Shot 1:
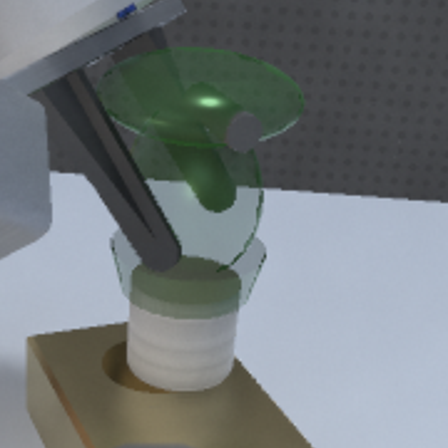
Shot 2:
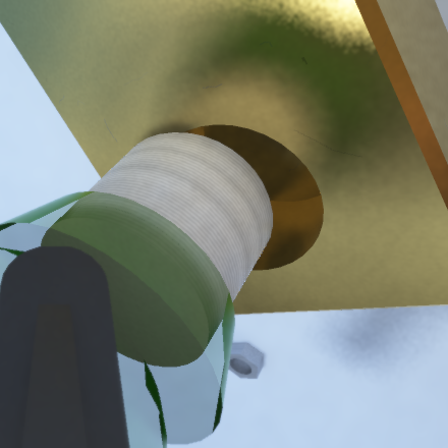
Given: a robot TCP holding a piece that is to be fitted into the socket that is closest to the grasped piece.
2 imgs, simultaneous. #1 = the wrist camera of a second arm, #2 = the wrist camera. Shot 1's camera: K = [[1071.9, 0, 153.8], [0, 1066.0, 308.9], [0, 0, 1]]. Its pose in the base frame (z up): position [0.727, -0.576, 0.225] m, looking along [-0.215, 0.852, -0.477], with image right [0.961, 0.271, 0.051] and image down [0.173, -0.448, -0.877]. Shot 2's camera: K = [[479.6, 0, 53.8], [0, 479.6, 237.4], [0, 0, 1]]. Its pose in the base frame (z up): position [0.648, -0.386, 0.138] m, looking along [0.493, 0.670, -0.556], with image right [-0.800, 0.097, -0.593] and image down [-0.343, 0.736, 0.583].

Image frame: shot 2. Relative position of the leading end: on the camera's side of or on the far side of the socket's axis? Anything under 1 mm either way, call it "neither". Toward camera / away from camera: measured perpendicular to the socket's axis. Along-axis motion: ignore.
Far side
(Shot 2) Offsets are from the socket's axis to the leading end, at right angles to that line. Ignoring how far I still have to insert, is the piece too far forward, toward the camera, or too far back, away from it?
It's too far back.
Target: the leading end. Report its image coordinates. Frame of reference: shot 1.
(179, 364)
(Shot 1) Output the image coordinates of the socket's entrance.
(154, 364)
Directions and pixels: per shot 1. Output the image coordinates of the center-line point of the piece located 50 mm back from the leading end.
(192, 195)
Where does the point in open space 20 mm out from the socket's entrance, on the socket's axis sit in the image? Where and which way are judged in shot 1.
(158, 300)
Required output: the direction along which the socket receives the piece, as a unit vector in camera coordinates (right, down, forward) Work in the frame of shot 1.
[-0.05, 0.88, 0.48]
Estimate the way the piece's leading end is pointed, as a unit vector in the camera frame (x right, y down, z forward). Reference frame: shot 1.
[-0.05, 0.88, 0.47]
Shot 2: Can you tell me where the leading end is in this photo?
(192, 201)
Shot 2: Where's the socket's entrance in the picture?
(228, 203)
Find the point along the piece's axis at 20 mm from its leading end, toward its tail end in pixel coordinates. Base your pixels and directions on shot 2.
(137, 270)
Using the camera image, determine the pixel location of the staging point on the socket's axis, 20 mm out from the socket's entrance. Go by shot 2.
(176, 276)
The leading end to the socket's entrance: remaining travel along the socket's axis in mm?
0.2 mm
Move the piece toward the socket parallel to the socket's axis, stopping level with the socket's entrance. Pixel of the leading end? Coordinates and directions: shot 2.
(192, 201)
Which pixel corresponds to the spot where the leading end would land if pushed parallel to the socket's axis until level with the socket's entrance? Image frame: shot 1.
(179, 364)
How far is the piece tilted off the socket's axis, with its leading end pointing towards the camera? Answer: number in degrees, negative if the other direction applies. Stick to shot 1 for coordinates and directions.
0
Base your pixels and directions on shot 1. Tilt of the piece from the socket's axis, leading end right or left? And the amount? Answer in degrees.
0°
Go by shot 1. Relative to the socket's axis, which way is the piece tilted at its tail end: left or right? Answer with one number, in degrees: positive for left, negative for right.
0
